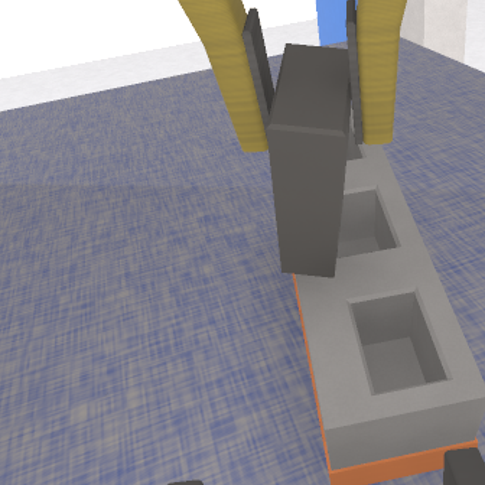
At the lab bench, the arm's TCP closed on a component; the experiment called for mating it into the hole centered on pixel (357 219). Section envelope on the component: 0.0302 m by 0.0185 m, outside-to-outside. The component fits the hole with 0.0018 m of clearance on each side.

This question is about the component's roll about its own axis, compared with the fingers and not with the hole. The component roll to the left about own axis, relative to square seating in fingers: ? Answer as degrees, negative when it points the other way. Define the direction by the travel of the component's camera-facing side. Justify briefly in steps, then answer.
Across its tip, its midline runs from (290, 237) to (335, 242)
Square in the fingers, that would run from (290, 239) to (336, 240)
So it's rolled about 5° to the left
Final answer: 5
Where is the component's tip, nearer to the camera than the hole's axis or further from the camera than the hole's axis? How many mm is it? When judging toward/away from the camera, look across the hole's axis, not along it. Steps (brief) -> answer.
Tip at (313, 240), hole at (357, 219)
Gap along the axis ≈ 3.9 mm
Pushed straight in, it lands at (314, 247)
Its miss has a component of 24.9 px nearer to the camera
Scale that way ≈ 1.87 px/mm
Offset = 24.9 / 1.87 = 13.3 mm
Final answer: Nearer, 13.3 mm
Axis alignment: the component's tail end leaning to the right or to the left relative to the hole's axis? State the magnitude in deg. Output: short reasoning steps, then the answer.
Tip at (313, 240)
50 mm back along its center line: (313, 144)
If it were straight, that would be at (298, 120)
The difference has a component of 14.3 px to the right
At about 3.51 px/mm, that's 14.3 / 3.51 = 4.1 mm
Its tail end leans asin(4.1 / 50) = 5° that way, so its tip points to the left
Final answer: Right, 5°
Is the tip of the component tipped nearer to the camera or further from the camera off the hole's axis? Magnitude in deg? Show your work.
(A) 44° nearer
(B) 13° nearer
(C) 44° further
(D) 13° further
If it were straight, the component would be seen about 45° from end-on
It's seen about 32° from end-on
Its tail end leans 45 - 32 = 13° nearer to the camera, so its tip points further from the camera
Final answer: D
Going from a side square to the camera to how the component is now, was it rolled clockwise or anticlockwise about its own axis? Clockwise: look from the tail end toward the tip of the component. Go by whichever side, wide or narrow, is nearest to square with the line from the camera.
Clockwise
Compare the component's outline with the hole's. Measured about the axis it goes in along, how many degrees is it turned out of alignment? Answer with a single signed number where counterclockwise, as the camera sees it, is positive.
-17 degrees
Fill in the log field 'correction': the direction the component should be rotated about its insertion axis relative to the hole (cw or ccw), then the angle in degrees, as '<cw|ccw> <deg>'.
ccw 17
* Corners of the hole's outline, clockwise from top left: (321, 196), (375, 186), (397, 245), (338, 255)
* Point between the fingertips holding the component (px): (317, 133)
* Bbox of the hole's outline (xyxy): [321, 186, 397, 255]
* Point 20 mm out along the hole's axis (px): (356, 178)
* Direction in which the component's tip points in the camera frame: [-0.03, 0.49, 0.87]
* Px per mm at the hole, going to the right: 2.6
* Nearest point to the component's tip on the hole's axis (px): (357, 211)
